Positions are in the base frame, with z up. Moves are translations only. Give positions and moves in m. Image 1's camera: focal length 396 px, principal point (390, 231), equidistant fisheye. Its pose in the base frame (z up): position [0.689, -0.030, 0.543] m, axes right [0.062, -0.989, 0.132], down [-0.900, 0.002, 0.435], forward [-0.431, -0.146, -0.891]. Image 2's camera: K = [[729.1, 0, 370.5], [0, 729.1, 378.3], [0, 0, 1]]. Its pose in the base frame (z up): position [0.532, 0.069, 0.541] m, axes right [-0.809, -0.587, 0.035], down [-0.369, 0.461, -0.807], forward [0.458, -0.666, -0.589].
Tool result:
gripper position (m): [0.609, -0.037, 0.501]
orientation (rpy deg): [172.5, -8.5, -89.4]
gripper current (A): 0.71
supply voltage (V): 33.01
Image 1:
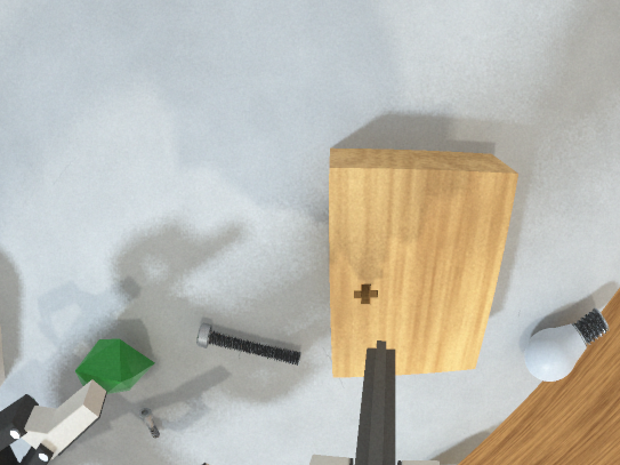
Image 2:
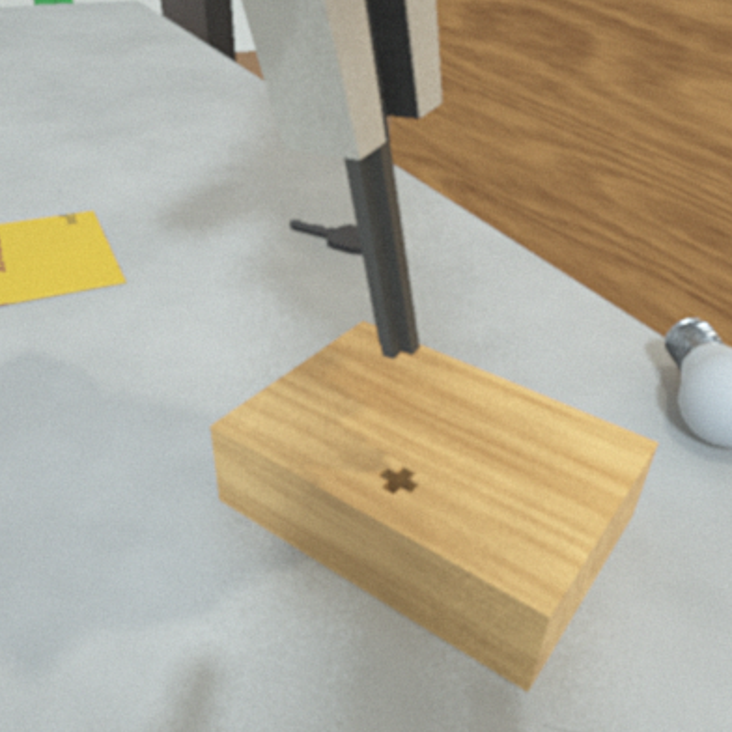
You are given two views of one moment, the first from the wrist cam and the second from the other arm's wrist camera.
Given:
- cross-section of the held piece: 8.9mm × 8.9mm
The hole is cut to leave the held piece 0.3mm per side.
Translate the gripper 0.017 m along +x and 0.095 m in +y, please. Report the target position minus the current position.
[0.017, 0.095, 0.000]

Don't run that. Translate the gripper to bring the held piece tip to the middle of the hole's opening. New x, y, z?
[0.606, -0.035, 0.464]
